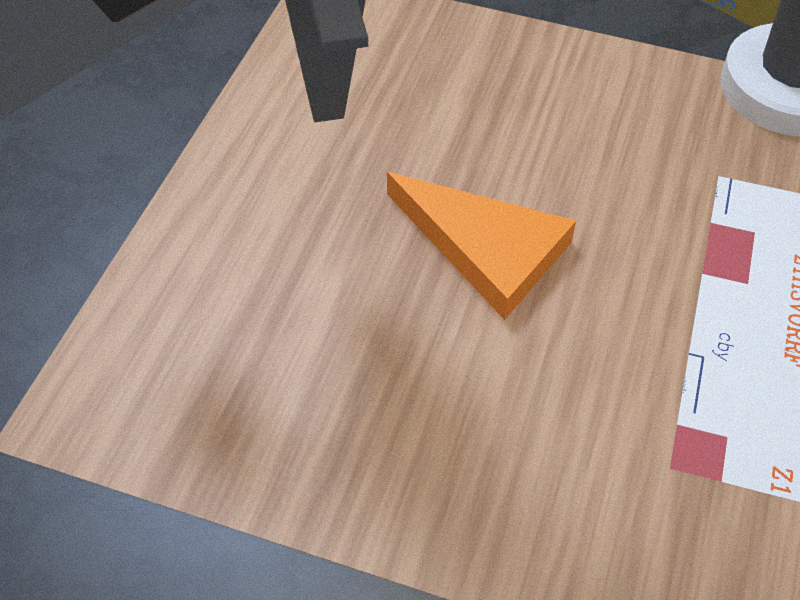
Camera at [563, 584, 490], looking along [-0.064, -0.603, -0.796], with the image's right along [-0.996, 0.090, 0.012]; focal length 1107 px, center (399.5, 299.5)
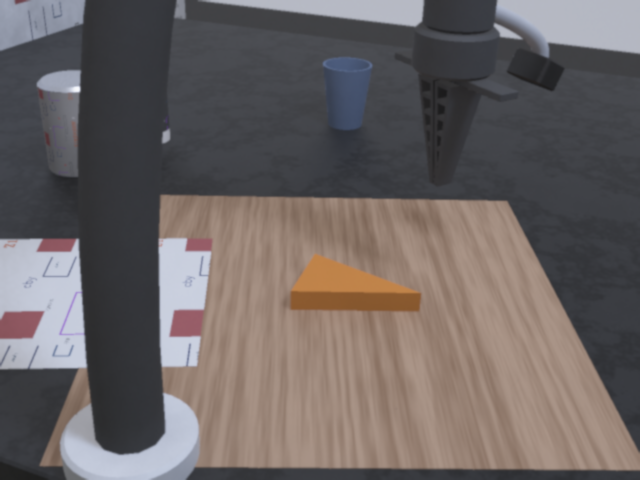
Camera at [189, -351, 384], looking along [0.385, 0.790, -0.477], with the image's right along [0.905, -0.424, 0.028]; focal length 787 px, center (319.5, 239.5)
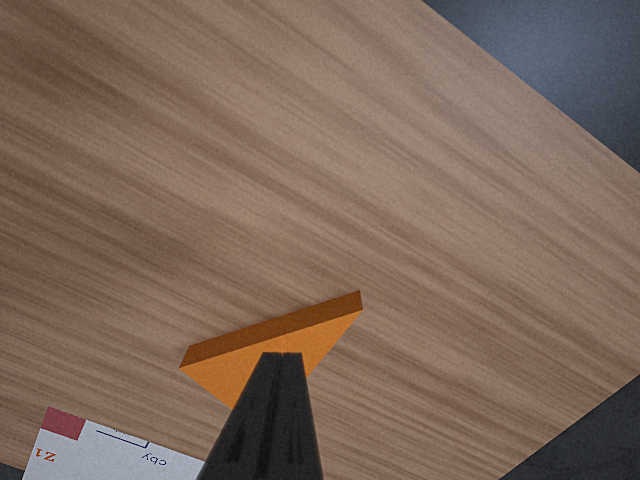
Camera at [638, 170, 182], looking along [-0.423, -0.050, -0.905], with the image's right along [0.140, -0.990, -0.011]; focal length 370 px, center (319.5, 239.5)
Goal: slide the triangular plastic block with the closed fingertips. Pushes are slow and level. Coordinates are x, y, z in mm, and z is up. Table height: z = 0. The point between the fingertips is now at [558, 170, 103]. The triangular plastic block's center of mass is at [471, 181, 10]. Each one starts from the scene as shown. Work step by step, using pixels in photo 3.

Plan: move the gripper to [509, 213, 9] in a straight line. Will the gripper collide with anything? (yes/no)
Path of the gripper's tip: [283, 373] to [215, 304]
Height above the table: 103 mm to 9 mm
Nothing is in the way.
Answer: no

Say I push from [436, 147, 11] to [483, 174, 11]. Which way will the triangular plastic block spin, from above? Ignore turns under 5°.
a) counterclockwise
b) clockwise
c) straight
Center of mass: [267, 362]
Path: [313, 410] to [279, 350]
Looking along the push, its line passes 12 mm right of the center of mass.
Pushing on the right turns it counterclockwise.
Answer: a

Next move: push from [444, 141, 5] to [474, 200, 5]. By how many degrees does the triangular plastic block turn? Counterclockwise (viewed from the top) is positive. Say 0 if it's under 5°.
Center of mass: [267, 362]
Path: [324, 394] to [236, 349]
Looking along the push, its line passes 6 mm left of the center of mass.
Pushing on the left turns it clockwise.
Answer: -29

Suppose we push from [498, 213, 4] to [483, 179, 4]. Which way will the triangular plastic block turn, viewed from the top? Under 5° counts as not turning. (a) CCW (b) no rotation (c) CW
Center of mass: [267, 362]
Path: [217, 314] to [273, 341]
Looking along the push, its line passes 12 mm left of the center of mass.
Pushing on the left turns it clockwise.
Answer: c

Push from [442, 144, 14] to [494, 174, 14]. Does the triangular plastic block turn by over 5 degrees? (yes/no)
Center of mass: [267, 362]
Path: [320, 407] to [281, 338]
Looking along the push, its line passes 18 mm right of the center of mass.
Pushing on the right turns it counterclockwise.
Answer: yes
